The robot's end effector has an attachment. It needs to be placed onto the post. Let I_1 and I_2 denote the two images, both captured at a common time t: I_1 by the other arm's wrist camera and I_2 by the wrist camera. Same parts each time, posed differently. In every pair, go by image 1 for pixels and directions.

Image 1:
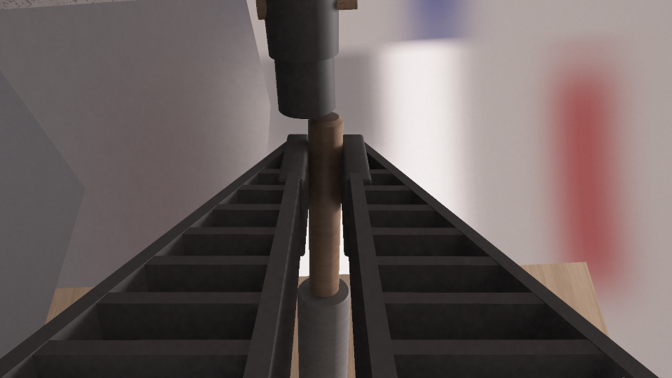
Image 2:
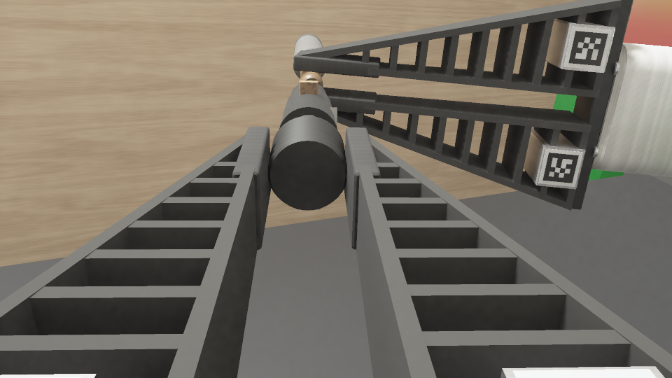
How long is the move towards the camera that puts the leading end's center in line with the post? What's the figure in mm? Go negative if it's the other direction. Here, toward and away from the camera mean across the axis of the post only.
0.9
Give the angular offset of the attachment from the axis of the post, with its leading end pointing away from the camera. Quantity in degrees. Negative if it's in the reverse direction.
-1
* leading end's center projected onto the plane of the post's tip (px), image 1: (307, 114)

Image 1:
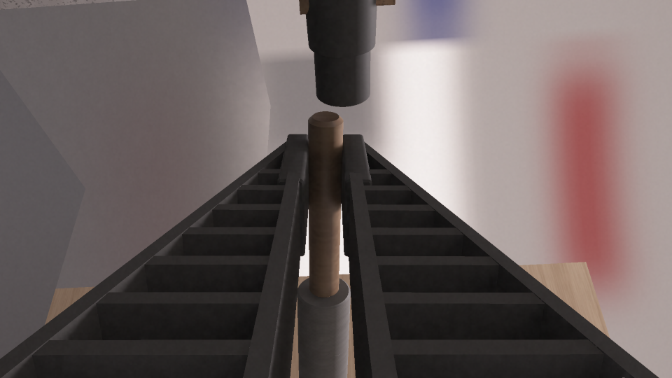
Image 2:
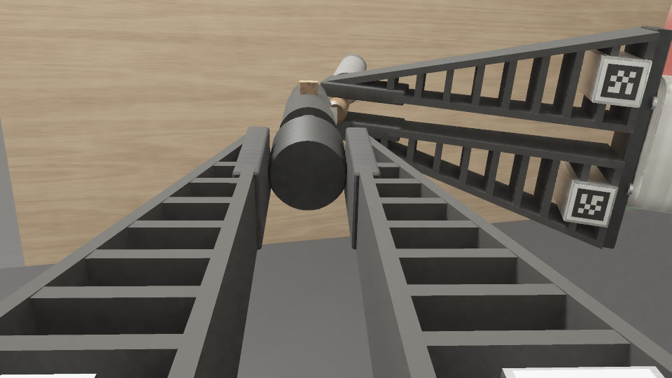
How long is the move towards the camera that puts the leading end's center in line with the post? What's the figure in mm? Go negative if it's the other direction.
10.8
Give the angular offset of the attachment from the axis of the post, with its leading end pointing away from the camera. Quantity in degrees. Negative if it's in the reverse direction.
7
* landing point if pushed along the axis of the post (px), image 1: (343, 101)

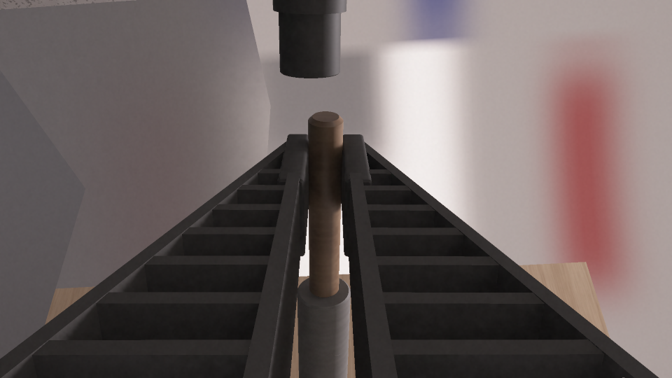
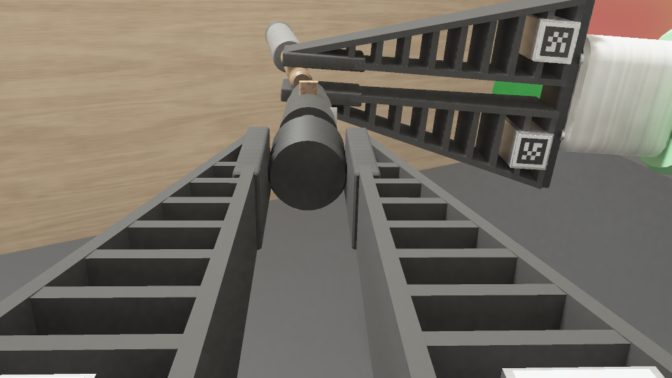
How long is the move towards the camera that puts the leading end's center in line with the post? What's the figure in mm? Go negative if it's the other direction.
-1.5
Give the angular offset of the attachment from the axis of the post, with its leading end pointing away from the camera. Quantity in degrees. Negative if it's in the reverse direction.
-7
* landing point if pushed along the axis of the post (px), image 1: (310, 118)

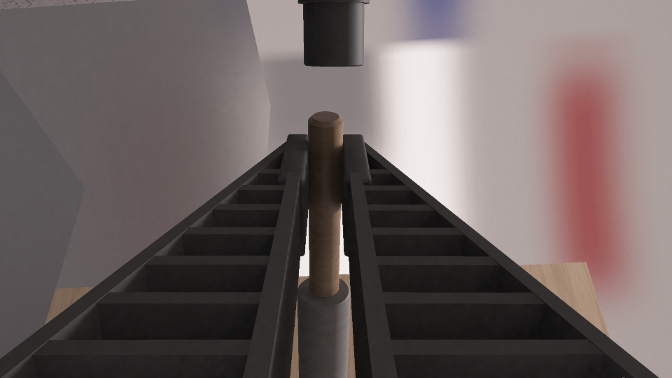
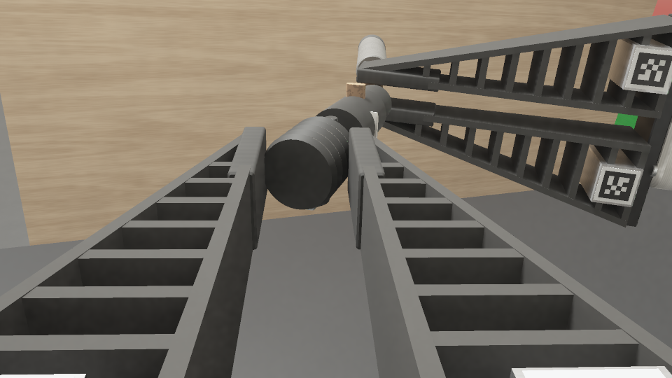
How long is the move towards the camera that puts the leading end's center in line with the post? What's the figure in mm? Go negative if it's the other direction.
0.1
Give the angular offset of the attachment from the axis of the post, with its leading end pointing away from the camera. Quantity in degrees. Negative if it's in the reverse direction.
-15
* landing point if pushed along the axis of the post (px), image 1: (333, 116)

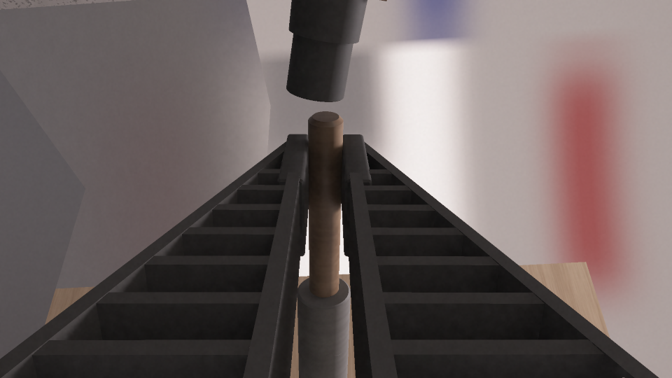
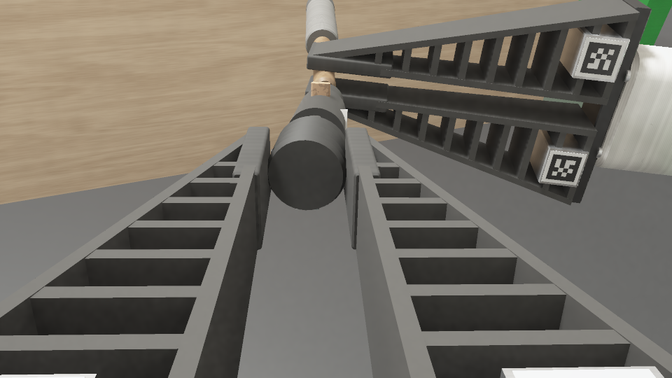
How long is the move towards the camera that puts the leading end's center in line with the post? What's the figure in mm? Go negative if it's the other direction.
-0.1
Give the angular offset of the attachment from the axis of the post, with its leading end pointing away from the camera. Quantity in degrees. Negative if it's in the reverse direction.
-5
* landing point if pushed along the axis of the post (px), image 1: (315, 116)

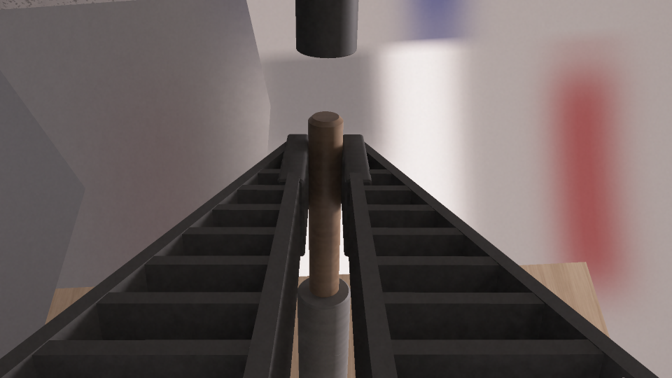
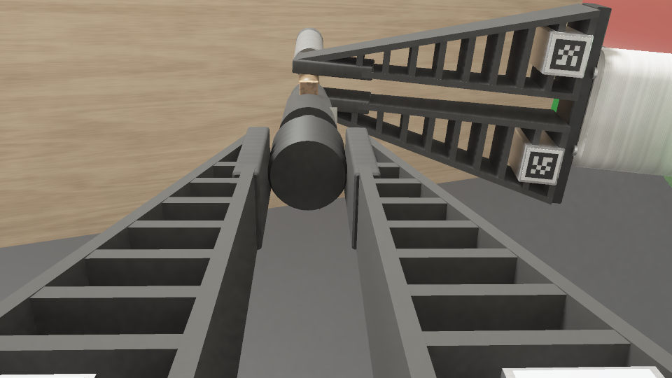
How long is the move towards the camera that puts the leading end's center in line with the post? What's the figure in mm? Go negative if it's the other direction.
0.0
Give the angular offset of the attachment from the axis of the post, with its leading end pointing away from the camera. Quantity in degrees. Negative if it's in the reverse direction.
0
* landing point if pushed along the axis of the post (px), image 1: (325, 116)
